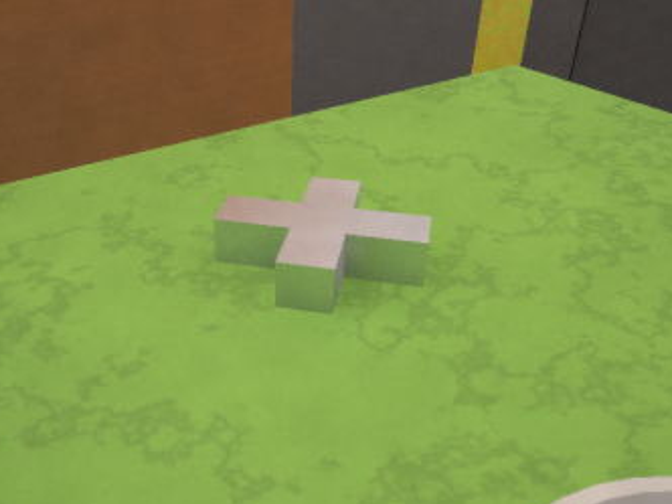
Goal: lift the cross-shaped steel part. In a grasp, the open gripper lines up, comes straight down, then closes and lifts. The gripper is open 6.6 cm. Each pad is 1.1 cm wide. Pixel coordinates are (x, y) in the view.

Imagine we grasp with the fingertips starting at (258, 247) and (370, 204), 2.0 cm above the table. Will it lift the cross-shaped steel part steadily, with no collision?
Yes.
